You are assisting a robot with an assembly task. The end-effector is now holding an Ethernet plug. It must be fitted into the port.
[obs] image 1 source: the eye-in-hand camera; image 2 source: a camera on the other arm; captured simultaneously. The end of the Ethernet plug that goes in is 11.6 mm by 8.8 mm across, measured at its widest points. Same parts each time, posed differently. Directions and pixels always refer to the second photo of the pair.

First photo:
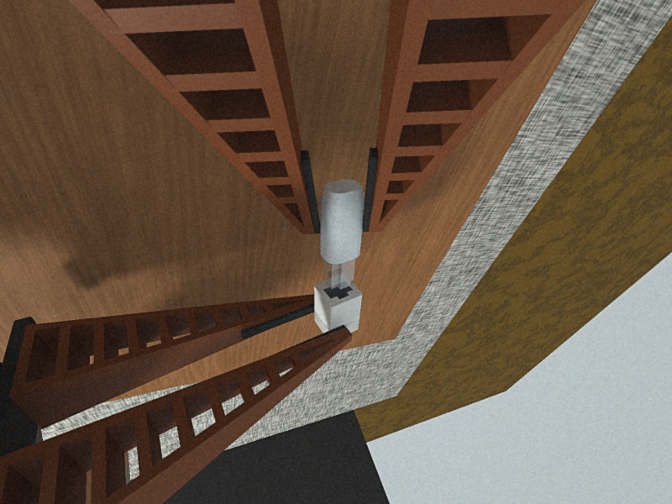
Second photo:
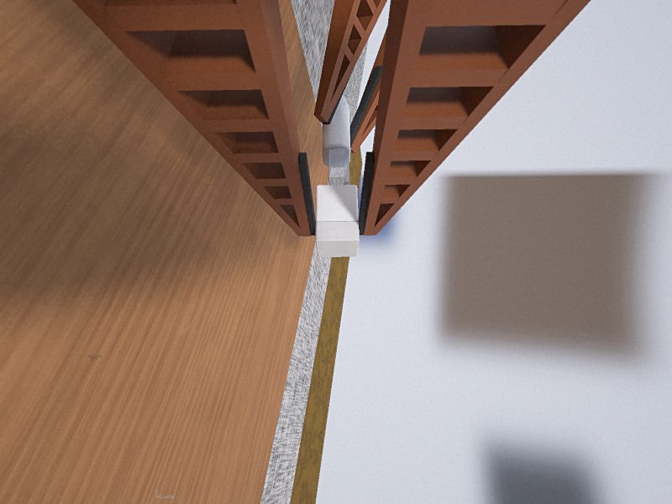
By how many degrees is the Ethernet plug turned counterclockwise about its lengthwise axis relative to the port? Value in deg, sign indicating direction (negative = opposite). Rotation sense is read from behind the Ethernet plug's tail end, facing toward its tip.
0
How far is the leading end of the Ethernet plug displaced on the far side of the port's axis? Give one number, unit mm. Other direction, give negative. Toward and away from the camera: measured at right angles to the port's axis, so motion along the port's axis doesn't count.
0.1
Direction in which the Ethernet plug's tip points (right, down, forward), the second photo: [0.01, 0.93, -0.38]
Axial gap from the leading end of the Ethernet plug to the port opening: 5.6 mm

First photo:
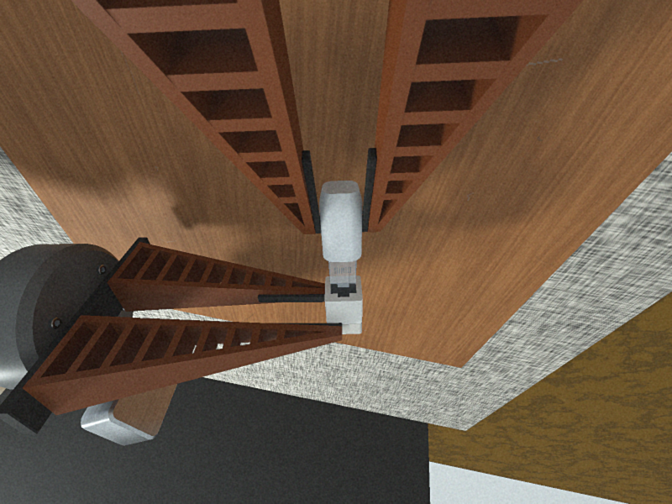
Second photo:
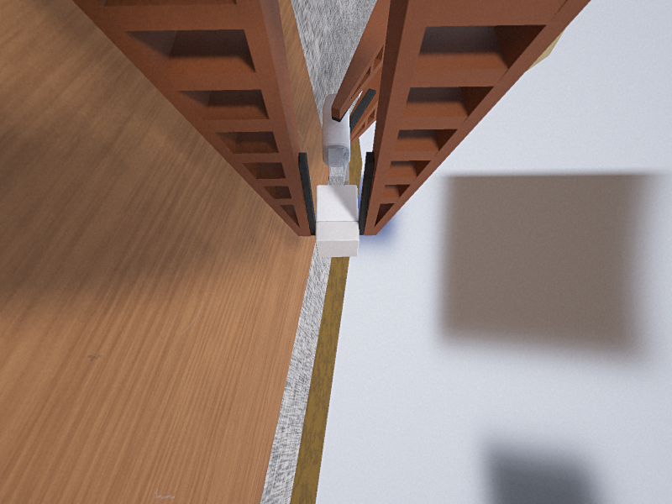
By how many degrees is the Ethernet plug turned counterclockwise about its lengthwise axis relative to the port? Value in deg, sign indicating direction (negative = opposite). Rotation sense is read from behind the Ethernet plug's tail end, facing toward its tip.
0
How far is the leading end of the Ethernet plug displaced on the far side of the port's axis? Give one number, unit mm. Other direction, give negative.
0.0
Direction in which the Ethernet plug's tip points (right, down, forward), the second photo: [0.01, 0.93, -0.38]
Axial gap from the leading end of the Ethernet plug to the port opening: 5.8 mm

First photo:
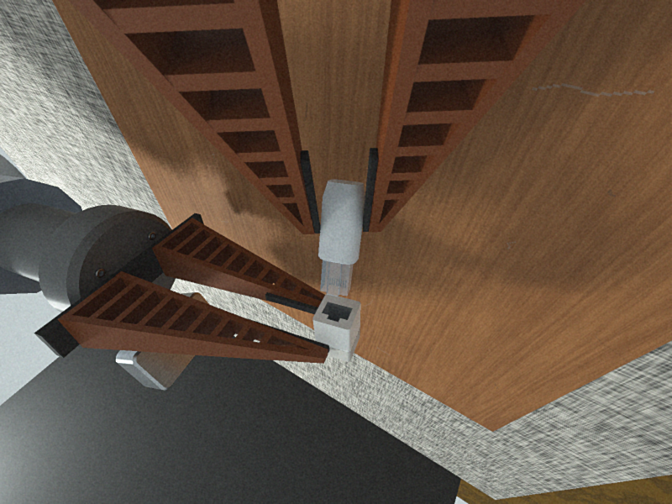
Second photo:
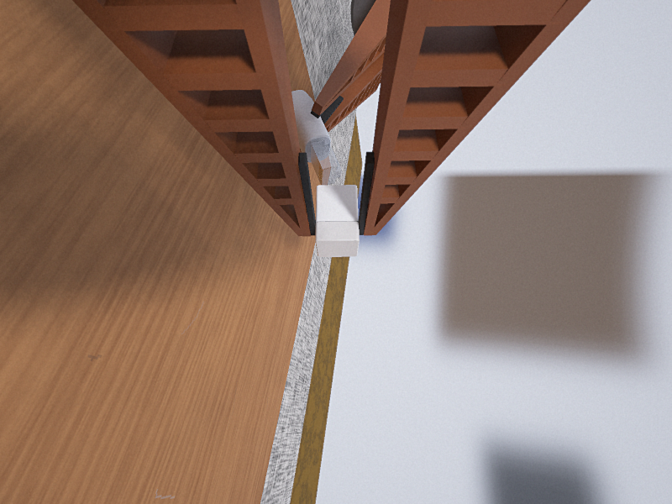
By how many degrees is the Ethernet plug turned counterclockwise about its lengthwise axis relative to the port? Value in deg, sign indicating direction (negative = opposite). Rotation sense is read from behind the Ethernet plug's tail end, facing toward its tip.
6
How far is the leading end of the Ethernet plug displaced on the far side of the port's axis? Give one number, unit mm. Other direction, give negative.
-1.6
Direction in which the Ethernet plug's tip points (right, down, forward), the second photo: [0.35, 0.87, -0.36]
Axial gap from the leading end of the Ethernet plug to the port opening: 9.0 mm

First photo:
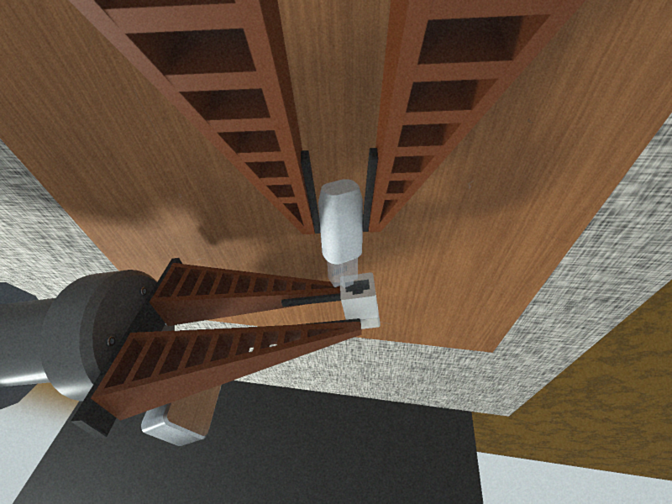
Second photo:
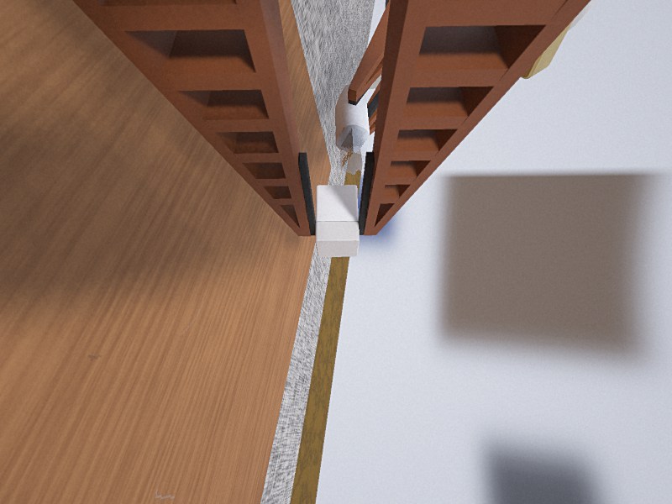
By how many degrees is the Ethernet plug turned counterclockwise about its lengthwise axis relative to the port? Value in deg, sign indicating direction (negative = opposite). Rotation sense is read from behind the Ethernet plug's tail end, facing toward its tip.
26
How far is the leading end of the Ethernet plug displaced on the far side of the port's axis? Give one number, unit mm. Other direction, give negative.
-4.9
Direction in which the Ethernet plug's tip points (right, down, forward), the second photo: [0.01, 0.86, -0.51]
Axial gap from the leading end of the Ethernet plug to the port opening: 12.9 mm

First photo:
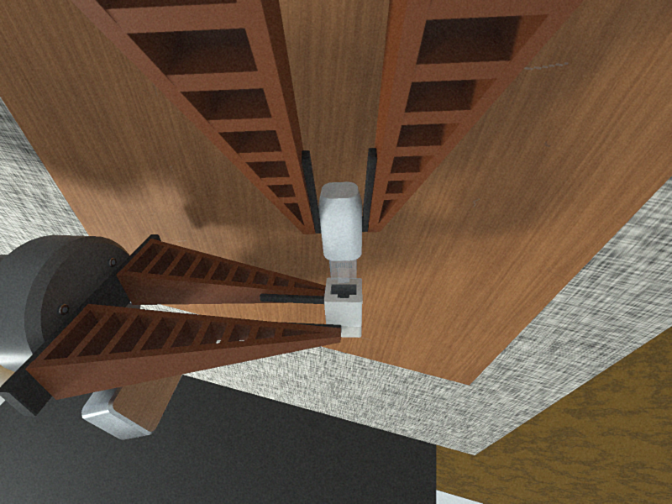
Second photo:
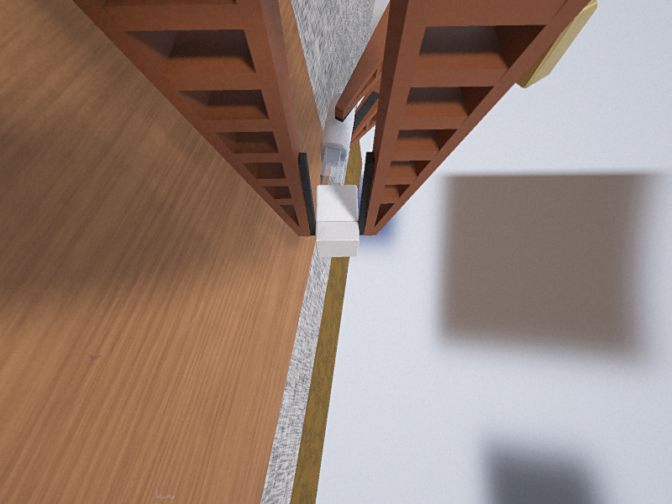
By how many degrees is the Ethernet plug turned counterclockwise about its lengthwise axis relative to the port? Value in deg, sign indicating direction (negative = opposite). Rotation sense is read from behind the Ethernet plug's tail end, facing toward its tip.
2
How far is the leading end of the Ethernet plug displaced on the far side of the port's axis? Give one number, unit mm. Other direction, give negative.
0.1
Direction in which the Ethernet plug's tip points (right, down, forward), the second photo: [-0.15, 0.92, -0.37]
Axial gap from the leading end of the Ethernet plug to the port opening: 6.1 mm

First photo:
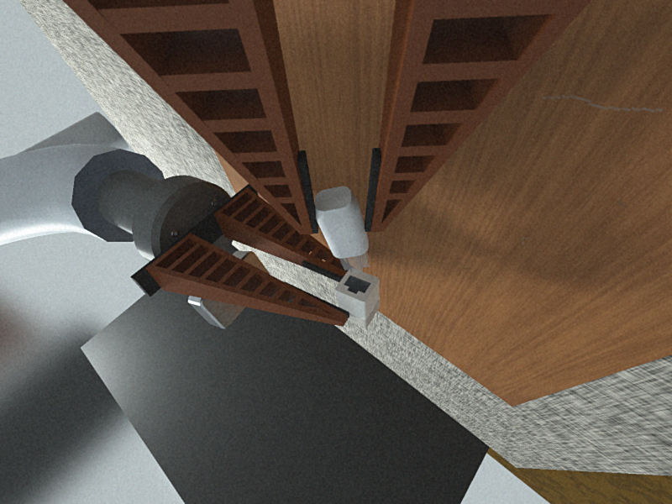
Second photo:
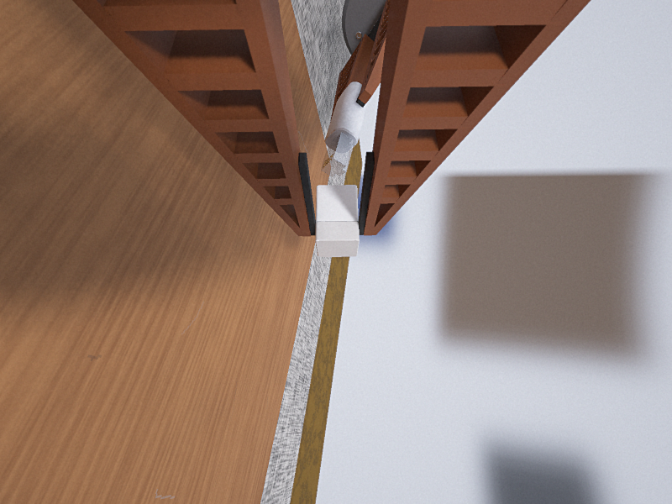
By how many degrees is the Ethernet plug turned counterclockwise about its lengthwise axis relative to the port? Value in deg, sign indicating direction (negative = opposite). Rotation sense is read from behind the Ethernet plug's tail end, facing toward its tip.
32
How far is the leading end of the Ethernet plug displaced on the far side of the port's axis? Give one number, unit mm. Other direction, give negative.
-0.2
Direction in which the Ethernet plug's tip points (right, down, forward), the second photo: [-0.23, 0.90, -0.37]
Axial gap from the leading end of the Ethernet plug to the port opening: 14.3 mm
